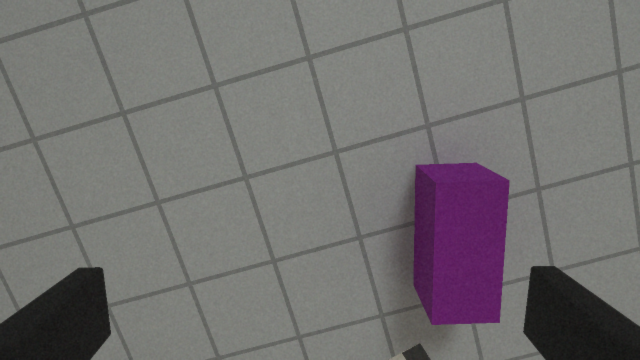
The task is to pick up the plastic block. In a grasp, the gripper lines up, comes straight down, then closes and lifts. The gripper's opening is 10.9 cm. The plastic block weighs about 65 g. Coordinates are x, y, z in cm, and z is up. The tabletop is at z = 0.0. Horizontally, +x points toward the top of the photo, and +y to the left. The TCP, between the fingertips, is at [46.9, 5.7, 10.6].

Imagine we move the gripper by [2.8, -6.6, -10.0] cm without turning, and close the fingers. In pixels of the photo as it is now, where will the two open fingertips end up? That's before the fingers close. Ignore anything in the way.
[341, 140] and [573, 139]

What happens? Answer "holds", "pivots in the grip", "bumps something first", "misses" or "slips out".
misses

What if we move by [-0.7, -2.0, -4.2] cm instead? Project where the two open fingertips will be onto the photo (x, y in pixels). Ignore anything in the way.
[221, 260] and [525, 259]

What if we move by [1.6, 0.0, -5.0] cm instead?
[167, 192] and [467, 191]
